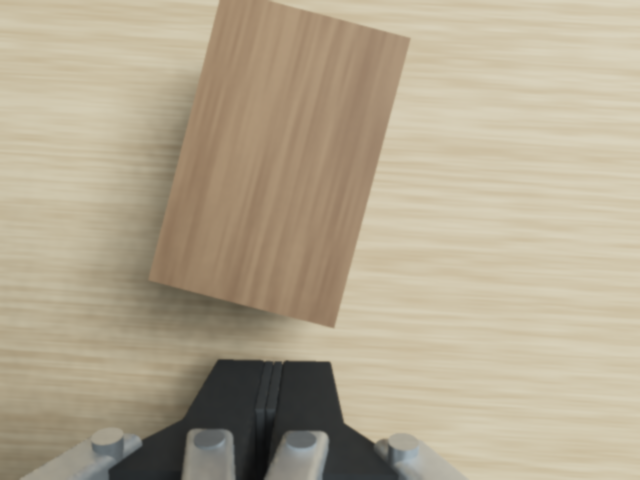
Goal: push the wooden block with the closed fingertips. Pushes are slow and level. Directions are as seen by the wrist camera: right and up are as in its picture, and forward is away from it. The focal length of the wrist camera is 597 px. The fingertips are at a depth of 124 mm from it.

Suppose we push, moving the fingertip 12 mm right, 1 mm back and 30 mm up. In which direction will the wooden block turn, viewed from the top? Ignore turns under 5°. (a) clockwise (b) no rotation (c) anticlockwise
c
